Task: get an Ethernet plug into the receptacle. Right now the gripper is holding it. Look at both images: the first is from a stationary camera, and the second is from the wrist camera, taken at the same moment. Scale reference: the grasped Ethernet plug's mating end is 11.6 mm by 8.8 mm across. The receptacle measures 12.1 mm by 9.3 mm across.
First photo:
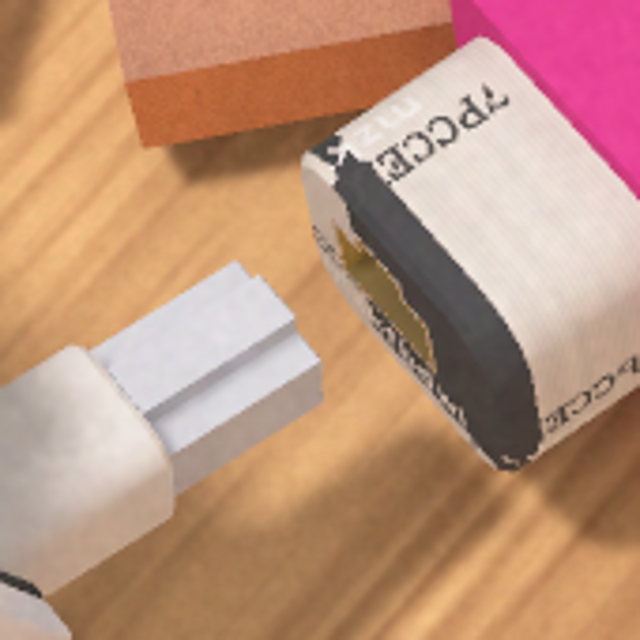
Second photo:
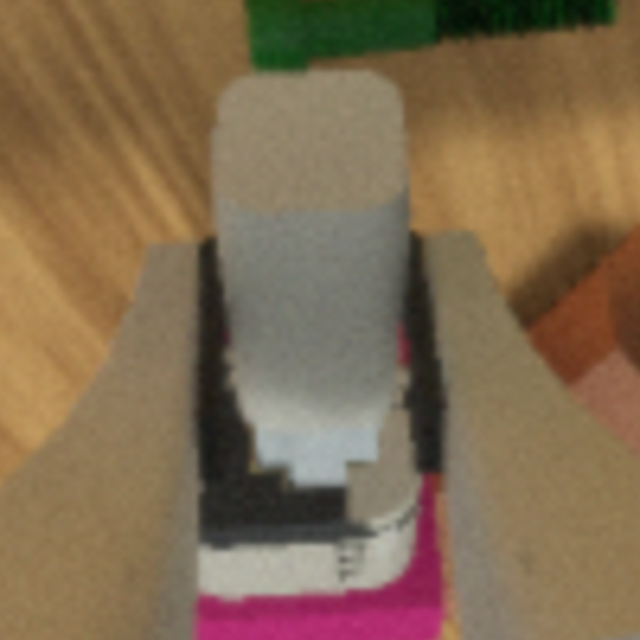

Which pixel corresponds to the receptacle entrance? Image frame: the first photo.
(384, 297)
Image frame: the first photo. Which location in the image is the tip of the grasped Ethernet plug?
(281, 330)
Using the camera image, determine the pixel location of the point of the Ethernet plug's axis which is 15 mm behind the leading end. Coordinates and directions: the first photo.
(126, 427)
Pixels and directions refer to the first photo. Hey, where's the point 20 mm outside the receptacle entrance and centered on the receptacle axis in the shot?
(183, 435)
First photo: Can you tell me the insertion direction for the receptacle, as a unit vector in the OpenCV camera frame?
[0.79, -0.55, 0.26]
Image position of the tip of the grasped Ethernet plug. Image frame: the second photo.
(316, 432)
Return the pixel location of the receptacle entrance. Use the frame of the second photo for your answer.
(310, 434)
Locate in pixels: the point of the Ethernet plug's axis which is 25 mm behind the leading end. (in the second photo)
(314, 321)
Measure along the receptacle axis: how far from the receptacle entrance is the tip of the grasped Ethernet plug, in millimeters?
9.3 mm
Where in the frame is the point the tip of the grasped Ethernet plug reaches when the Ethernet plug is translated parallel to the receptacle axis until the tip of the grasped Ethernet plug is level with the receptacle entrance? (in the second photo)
(317, 471)
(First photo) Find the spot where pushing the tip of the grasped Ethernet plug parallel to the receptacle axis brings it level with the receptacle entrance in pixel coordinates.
(375, 265)
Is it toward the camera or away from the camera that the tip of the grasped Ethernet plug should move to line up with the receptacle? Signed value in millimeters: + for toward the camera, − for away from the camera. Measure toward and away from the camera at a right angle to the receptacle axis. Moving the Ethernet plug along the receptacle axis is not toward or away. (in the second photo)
-4.4
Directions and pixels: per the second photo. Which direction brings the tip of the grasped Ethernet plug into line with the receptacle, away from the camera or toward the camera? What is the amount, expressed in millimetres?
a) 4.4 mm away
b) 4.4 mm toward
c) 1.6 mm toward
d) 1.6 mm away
a
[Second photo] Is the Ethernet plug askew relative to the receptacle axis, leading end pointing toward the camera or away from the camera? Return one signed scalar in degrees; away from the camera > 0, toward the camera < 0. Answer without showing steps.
5
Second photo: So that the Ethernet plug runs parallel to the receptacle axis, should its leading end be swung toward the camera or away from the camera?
Toward
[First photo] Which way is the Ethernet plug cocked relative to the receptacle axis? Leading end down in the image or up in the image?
Down
